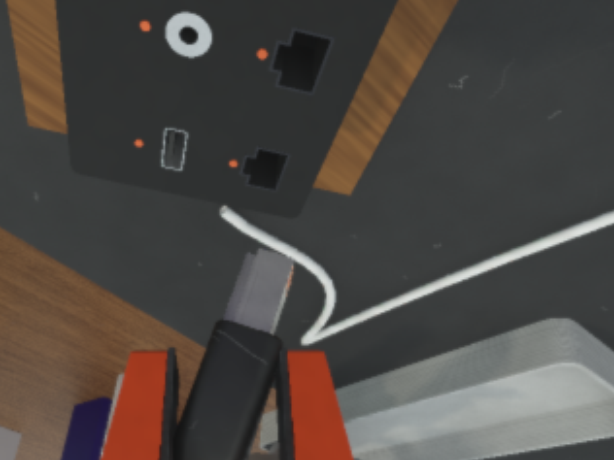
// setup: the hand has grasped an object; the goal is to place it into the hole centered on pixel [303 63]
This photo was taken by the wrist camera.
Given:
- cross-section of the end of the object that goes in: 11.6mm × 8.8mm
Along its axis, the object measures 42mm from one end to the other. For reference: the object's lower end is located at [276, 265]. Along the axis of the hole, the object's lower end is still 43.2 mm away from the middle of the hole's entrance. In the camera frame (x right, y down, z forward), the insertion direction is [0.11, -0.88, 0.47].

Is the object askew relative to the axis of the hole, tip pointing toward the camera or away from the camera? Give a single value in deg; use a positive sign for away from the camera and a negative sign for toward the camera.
-12
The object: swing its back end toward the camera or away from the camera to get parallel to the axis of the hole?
Toward
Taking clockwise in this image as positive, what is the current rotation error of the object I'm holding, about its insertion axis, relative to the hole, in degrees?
-11°
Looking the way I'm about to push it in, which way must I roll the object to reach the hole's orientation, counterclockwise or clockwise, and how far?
Clockwise, 11°.
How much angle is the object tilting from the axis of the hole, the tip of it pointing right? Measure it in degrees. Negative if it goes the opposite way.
14
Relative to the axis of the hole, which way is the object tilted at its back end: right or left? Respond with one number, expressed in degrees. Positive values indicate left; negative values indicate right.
14
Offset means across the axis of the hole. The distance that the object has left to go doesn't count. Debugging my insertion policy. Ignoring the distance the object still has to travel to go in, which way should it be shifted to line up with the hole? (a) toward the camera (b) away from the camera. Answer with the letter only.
a
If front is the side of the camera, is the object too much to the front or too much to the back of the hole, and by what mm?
Too much to the back, 10.9 mm.
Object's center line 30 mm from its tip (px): [223, 417]
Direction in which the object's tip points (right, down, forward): [0.33, -0.91, 0.25]
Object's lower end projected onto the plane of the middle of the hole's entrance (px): [288, 107]
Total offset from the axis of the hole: 11.2 mm
